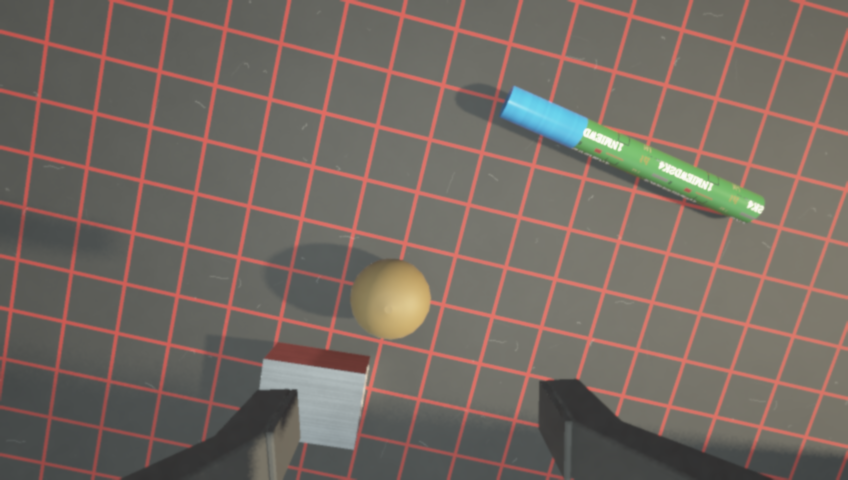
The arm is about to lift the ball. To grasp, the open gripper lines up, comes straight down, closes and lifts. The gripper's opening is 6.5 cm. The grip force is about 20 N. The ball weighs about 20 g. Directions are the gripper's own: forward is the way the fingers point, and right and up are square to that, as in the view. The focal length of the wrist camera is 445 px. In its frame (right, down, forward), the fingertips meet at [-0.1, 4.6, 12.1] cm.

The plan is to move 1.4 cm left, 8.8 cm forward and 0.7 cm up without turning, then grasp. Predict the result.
It slips out of the fingers as they lift.
